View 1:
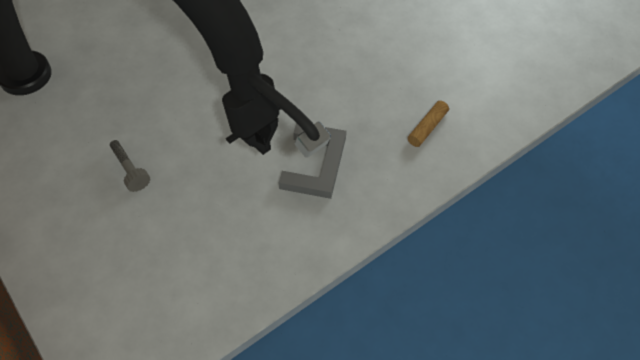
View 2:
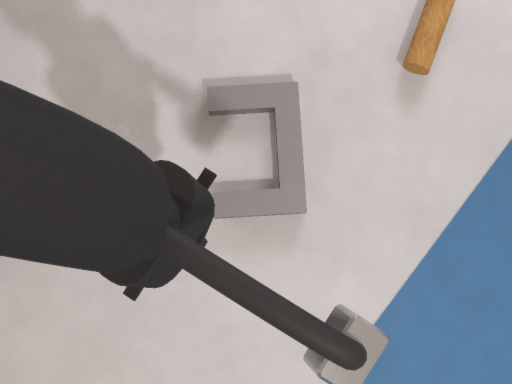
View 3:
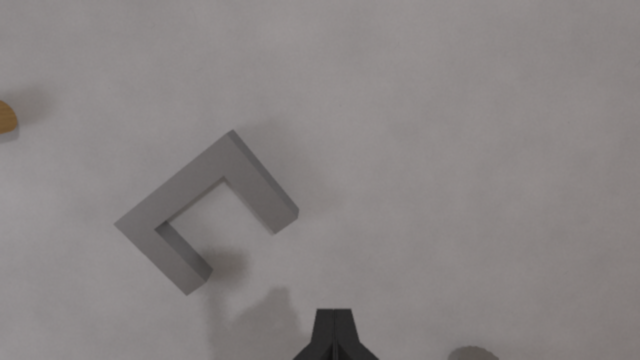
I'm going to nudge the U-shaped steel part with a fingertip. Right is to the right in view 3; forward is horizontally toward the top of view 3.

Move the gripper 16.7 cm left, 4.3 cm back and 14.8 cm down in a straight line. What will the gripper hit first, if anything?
The U-shaped steel part
